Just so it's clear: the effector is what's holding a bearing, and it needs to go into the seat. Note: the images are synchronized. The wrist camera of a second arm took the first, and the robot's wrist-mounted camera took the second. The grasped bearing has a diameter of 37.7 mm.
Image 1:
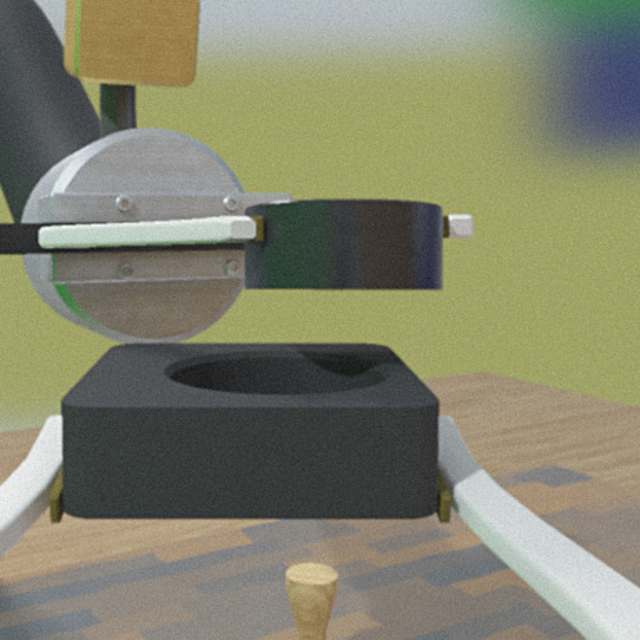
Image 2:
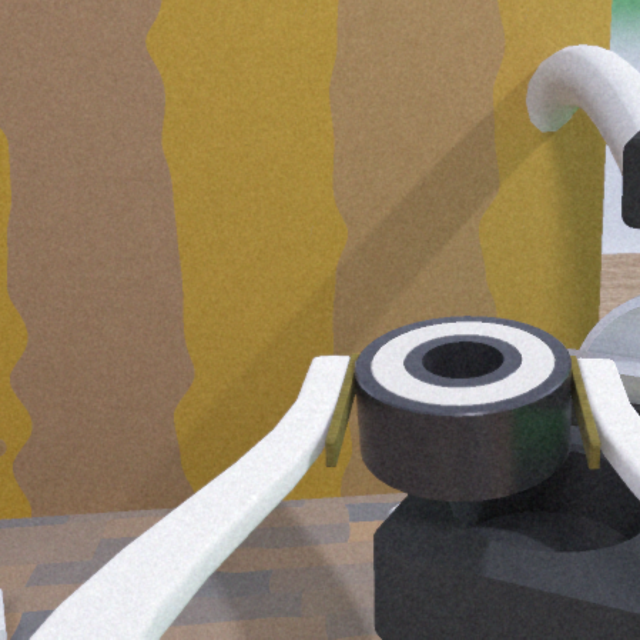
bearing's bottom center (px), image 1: [342, 289]
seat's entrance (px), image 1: [277, 369]
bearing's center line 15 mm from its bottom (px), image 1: [342, 211]
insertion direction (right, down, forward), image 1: [0.00, 1.00, 0.08]
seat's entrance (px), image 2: [550, 490]
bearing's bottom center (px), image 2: [465, 438]
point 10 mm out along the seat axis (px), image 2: [552, 441]
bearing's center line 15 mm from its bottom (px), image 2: [462, 362]
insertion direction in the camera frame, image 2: [-0.01, 0.98, 0.21]
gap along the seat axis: 13.3 mm
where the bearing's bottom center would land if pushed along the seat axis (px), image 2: [464, 506]
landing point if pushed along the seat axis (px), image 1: [342, 358]
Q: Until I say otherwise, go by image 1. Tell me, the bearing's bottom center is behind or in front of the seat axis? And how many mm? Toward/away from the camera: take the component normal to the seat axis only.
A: behind, 12.4 mm
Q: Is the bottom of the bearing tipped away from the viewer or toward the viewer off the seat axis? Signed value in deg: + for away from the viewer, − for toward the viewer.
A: -5.8
